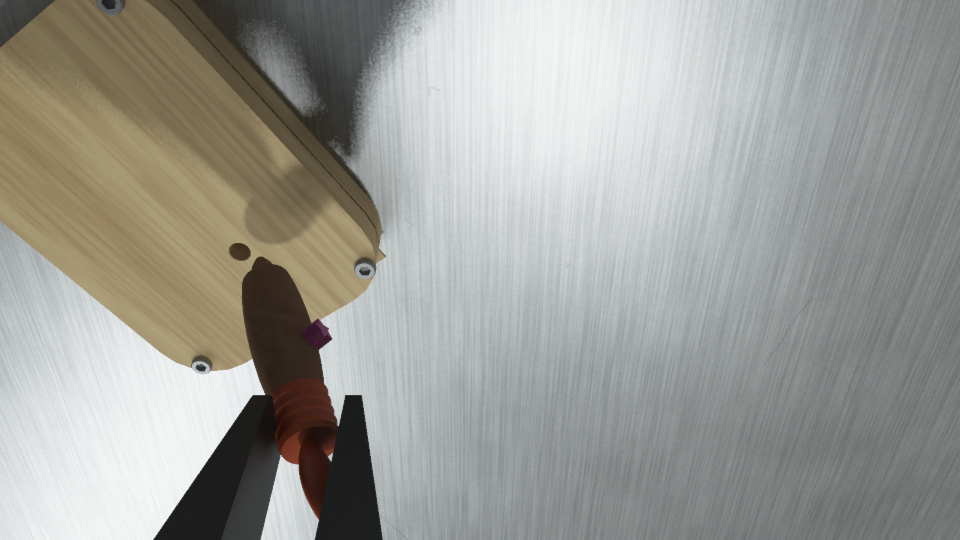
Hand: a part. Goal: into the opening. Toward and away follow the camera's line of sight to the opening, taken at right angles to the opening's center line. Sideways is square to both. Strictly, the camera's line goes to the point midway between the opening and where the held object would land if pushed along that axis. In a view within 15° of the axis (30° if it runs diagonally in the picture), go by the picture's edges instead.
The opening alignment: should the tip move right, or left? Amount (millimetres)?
4.4 mm left
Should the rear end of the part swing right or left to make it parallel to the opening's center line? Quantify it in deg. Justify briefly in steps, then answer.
Tip at [260, 260]
50 mm back along its center line: [314, 458]
If it were straight, that would be at [192, 449]
The difference has a component of 119.2 px right
At about 6.45 px/mm, that's 119.2 / 6.45 = 18.5 mm
Its rear end leans asin(18.5 / 50) = 22° that way, so its tip points left
Answer: 22° left
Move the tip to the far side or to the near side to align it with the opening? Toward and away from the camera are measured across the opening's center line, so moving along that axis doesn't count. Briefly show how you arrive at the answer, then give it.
Tip at [260, 260], opening at [239, 251]
Gap along the axis ≈ 7.0 mm
Pushed straight in, it lands at [267, 240]
Its miss has a component of 20.1 px to the near side
Scale that way ≈ 3.83 px/mm
Offset = 20.1 / 3.83 = 5.2 mm
Answer: Far side
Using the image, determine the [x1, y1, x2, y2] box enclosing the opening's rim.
[229, 243, 250, 260]
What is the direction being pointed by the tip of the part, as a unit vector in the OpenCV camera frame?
[-0.35, -0.65, 0.68]
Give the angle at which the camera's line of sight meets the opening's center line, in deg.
38
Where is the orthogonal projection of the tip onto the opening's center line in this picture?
[231, 271]
